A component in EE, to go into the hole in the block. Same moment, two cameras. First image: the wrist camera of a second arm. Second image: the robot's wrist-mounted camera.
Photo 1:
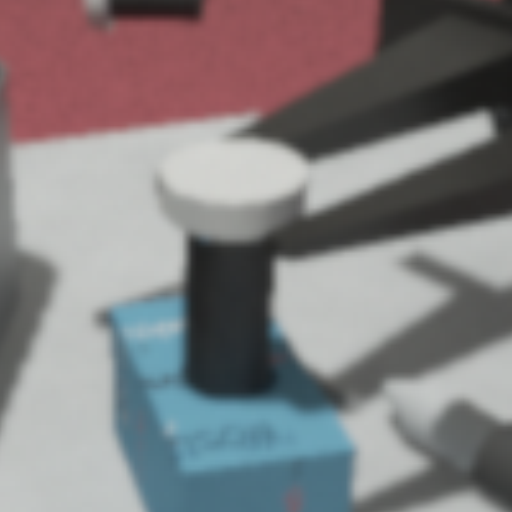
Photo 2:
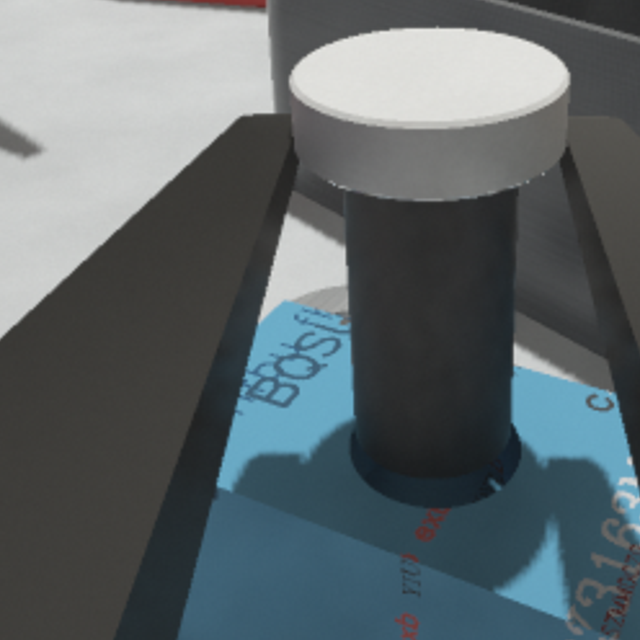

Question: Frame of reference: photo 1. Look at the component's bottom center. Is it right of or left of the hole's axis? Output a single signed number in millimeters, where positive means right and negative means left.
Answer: -1.2
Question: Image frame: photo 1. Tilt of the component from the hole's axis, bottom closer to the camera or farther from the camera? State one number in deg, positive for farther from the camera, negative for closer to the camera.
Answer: 1
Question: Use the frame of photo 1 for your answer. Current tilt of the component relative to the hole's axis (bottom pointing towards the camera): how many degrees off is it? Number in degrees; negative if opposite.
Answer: -1
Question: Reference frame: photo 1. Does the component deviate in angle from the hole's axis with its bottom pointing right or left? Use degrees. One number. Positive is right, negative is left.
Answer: -1
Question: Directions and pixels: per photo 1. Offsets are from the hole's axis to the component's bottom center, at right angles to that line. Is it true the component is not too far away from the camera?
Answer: Yes
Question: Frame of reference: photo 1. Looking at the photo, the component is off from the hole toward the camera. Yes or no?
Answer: Yes
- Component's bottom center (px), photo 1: [224, 373]
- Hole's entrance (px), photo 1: [230, 376]
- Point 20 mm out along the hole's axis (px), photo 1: [233, 292]
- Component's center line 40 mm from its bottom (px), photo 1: [233, 196]
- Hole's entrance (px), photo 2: [435, 443]
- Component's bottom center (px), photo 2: [432, 422]
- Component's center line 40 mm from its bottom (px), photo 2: [429, 119]
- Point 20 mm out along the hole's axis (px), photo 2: [436, 303]
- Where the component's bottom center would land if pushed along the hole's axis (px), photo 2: [432, 433]
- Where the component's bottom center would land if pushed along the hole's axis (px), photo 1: [224, 380]
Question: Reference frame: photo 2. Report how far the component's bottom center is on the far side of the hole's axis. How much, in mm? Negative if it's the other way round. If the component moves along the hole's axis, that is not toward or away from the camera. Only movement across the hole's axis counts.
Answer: 1.9
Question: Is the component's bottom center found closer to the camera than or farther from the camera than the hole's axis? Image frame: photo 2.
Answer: Farther
